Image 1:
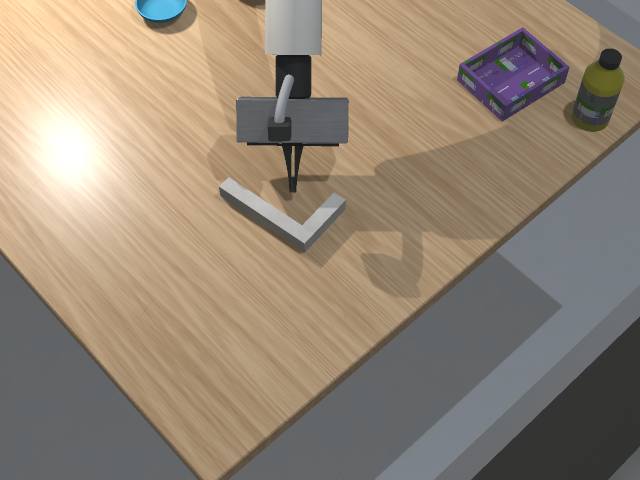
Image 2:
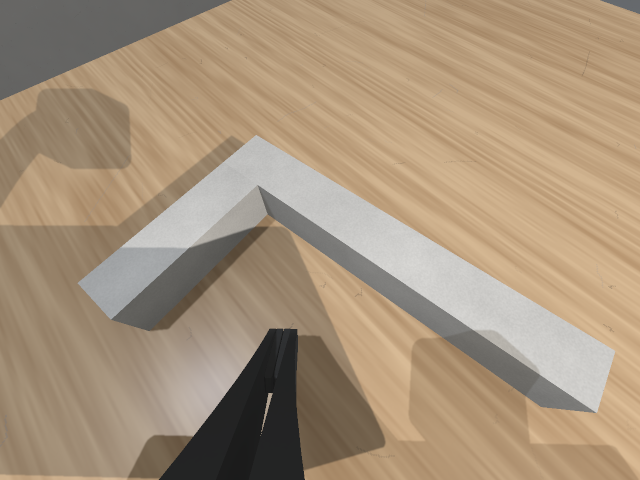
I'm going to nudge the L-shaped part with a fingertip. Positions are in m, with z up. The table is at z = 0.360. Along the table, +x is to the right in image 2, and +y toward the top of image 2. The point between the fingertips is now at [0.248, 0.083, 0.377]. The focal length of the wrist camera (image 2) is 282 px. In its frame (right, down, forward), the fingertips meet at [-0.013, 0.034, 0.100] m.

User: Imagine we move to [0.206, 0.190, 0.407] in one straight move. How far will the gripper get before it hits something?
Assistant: All the way

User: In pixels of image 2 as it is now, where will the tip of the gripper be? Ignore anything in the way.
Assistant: [194, 69]

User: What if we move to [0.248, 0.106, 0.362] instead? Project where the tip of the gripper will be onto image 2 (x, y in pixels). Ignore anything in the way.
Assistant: [291, 286]

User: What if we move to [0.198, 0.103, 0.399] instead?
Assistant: [123, 260]

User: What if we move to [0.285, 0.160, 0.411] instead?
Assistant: [383, 103]
